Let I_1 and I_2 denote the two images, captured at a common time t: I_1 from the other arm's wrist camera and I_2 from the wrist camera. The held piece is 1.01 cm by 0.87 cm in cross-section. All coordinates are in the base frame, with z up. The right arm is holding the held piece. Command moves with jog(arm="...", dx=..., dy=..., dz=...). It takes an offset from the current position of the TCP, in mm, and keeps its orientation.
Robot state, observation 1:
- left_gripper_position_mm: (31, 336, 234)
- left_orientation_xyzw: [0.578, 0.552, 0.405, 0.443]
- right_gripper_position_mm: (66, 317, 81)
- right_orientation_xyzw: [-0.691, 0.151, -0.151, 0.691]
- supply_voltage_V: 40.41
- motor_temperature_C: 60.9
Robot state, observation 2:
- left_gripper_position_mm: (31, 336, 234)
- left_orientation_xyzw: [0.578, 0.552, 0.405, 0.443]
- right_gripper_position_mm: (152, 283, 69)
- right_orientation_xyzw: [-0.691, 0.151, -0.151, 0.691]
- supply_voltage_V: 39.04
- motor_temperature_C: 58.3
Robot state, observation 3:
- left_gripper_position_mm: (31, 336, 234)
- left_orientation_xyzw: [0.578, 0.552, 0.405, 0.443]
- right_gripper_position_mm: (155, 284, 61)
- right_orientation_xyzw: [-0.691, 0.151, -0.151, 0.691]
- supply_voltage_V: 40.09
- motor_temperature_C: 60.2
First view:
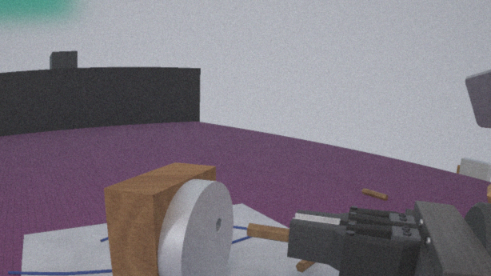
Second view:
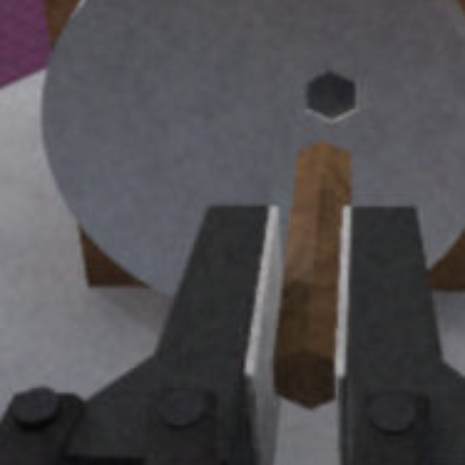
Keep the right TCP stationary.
jog(arm="right", dx=0, dy=0, dz=0)
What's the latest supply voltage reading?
40.09 V
